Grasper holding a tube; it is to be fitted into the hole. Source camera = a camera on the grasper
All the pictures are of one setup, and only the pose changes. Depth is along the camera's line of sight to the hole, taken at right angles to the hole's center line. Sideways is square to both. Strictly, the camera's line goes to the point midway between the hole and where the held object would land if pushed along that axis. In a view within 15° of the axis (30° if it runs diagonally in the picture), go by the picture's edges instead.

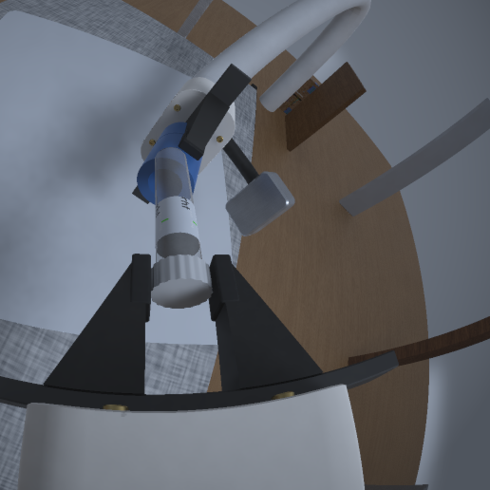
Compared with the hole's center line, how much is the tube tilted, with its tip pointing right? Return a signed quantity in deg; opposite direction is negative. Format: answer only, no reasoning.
-16

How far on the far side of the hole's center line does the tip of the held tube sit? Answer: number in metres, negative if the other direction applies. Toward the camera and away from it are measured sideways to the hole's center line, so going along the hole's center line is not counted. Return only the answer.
-0.0168
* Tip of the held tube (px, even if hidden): (170, 159)

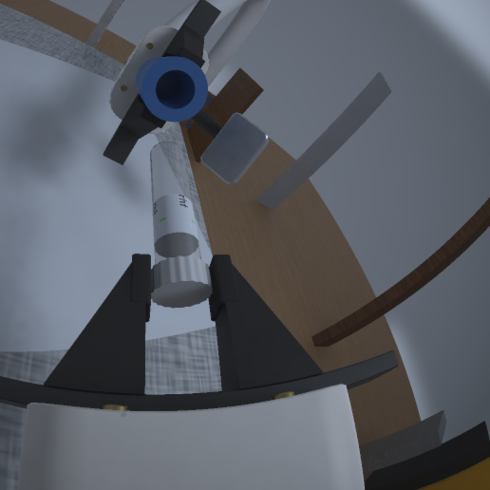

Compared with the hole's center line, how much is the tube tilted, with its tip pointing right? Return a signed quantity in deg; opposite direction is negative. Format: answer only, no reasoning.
4

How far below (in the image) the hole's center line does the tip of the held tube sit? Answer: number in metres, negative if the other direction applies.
0.0314

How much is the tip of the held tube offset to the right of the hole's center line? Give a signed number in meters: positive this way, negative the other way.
-0.0048
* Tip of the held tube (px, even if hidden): (166, 153)

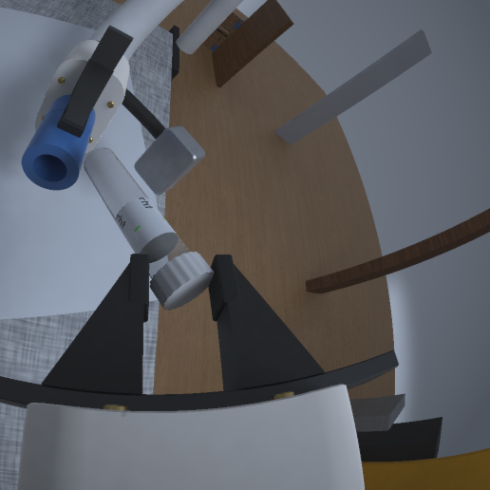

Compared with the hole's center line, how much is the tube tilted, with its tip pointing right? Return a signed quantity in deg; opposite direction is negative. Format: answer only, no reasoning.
-27

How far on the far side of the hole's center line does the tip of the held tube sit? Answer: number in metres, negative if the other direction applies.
-0.0204

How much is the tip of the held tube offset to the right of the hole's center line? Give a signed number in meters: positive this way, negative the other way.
0.0226
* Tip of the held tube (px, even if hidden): (99, 161)
